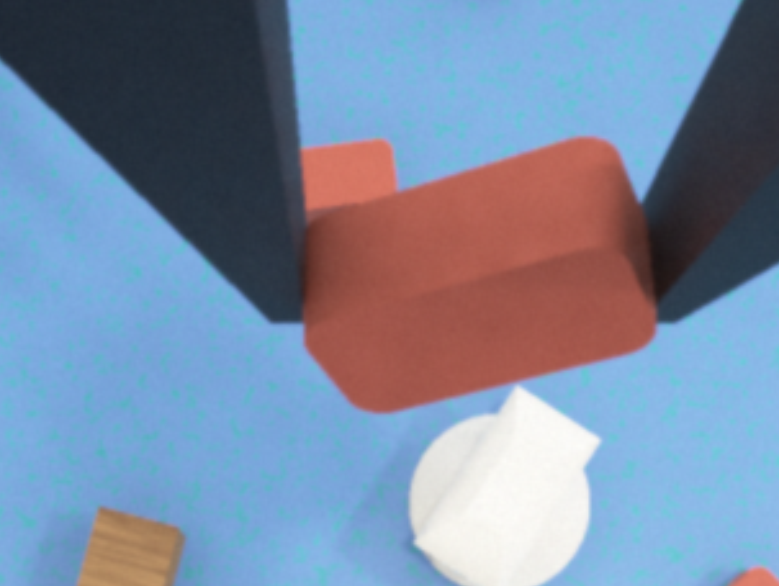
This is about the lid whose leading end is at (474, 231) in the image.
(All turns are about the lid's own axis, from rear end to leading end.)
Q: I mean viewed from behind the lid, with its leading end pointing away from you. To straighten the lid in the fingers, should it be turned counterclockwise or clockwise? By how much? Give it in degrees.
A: clockwise, 24 degrees
